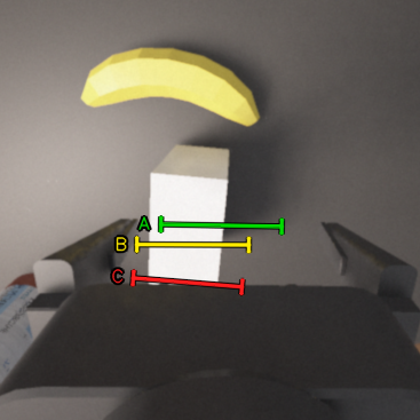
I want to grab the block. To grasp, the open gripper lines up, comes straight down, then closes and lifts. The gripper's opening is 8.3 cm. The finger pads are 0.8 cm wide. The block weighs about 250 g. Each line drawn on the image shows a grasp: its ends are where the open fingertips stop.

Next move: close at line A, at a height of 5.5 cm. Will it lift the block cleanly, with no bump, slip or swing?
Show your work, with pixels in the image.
Open fingertips: [160, 224] and [281, 226]
Way in: a finger hits the block at [151, 231].
Answer: No.
